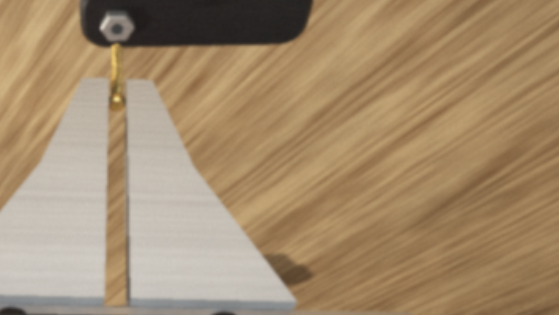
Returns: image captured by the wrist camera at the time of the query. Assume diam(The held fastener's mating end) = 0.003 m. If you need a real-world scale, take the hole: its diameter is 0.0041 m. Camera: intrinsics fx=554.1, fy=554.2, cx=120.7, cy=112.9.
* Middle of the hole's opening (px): x=117, y=29
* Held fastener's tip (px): x=116, y=47
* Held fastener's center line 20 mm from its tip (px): x=116, y=94
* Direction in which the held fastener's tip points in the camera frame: [0.00, -0.69, 0.72]
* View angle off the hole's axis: 35 degrees
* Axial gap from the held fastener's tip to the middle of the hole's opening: 9 mm
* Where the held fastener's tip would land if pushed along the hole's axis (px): x=117, y=29
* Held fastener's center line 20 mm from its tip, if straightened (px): x=116, y=94

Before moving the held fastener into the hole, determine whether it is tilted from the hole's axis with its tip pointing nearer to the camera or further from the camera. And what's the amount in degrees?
0 degrees
